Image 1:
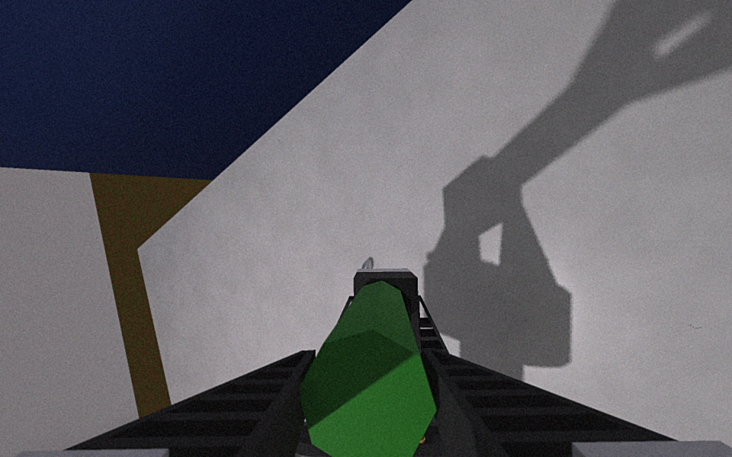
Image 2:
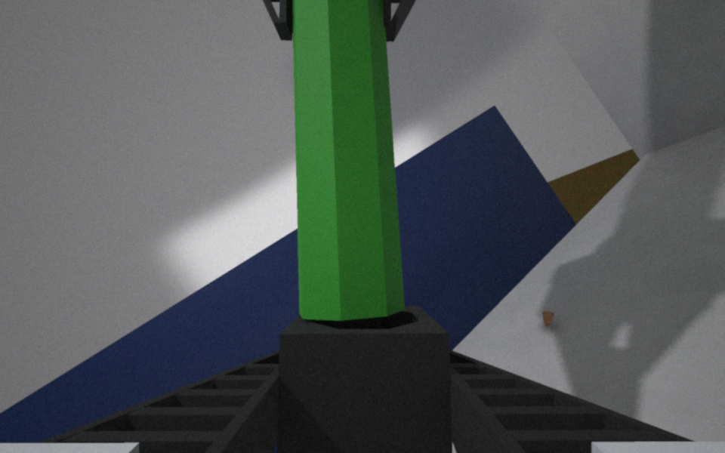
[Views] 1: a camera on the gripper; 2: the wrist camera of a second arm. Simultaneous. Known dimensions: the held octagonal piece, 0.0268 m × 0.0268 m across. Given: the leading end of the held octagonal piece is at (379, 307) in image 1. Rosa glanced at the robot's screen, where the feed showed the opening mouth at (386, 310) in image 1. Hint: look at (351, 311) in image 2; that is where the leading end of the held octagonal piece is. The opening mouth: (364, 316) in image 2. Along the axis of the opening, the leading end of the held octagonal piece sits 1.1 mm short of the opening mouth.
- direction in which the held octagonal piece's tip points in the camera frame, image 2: [0.05, 0.99, -0.14]
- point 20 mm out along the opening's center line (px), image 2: (363, 241)
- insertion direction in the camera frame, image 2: [0.00, 1.00, -0.09]
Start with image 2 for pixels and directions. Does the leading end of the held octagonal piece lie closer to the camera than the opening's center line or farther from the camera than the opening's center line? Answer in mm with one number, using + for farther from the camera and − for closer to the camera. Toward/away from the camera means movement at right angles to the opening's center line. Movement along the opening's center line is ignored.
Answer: 2.1
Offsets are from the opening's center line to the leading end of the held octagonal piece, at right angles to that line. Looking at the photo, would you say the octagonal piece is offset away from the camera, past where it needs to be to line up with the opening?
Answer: Yes
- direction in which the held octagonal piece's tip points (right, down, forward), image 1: [0.07, 0.07, 1.00]
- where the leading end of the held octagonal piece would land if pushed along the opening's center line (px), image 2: (351, 315)
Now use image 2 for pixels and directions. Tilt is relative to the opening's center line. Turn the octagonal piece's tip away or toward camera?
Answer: away
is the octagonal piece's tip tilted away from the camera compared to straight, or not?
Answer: no
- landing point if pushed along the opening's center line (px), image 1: (379, 306)
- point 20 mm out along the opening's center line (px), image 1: (387, 320)
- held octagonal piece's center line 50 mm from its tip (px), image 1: (376, 331)
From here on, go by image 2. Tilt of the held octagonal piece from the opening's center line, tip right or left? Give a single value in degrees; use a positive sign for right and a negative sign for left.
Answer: 3
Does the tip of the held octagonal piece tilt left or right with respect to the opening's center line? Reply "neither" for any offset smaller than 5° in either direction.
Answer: neither
